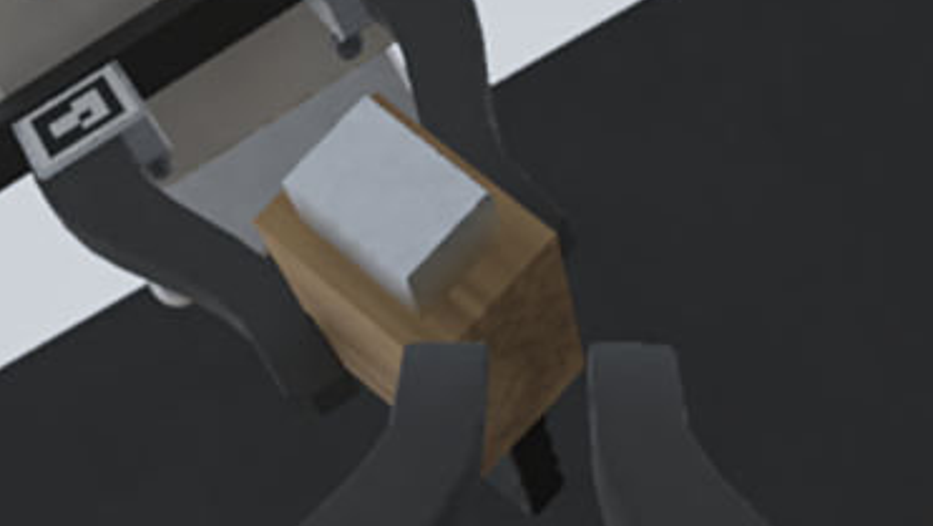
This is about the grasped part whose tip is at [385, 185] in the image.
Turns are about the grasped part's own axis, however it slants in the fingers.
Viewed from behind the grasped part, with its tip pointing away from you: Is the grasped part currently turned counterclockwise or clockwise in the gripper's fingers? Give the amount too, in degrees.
15° clockwise
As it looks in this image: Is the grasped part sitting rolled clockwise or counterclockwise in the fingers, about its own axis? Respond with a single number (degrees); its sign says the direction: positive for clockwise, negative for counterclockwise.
-15
